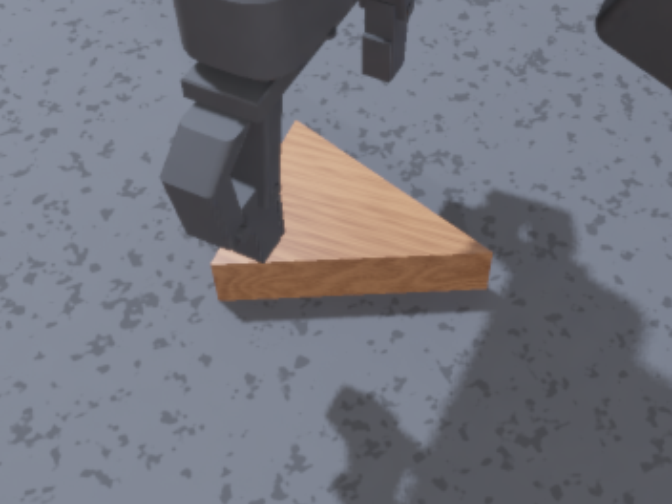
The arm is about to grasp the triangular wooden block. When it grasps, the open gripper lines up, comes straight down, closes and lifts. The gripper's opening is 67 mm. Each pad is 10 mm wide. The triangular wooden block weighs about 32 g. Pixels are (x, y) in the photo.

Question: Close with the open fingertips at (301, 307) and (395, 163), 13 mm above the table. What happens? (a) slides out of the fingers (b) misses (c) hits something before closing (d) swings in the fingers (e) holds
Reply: e
